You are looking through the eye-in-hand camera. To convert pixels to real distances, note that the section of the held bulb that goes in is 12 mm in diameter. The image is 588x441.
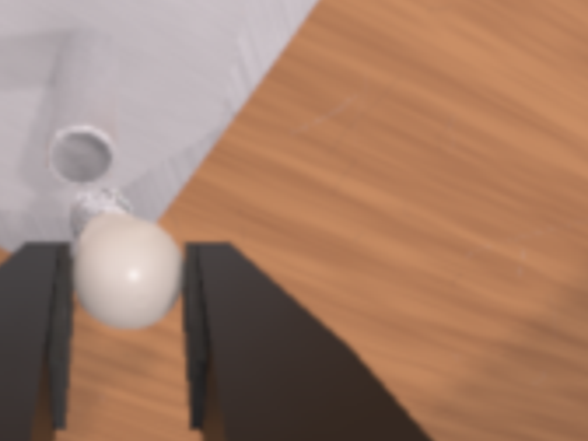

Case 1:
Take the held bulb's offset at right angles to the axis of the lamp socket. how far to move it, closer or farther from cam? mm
farther, 1.5 mm
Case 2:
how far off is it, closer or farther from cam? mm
closer, 1.5 mm
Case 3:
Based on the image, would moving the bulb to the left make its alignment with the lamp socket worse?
No
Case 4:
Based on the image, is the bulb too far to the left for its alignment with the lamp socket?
No
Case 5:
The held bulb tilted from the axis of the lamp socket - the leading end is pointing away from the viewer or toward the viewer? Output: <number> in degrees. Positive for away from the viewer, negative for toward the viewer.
11
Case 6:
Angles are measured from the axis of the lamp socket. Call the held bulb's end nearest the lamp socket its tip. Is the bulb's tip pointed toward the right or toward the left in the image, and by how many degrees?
Toward the left, 13°
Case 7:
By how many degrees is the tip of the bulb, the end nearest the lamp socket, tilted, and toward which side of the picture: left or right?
13° to the left
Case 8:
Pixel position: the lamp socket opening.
(81, 158)
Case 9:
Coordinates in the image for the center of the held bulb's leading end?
(98, 212)
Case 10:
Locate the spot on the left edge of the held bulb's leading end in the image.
(69, 213)
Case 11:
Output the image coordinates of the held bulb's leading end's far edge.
(98, 239)
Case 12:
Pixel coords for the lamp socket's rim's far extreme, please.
(79, 183)
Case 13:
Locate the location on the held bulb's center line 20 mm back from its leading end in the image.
(121, 261)
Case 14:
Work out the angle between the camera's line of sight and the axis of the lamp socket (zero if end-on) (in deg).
33
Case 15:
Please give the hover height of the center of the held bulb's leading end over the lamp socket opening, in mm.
21.5
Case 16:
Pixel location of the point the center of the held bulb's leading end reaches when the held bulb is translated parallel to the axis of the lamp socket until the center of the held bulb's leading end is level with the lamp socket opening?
(101, 153)
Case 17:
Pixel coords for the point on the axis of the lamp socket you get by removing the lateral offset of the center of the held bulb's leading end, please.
(76, 217)
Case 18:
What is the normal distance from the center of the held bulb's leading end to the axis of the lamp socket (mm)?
4.5
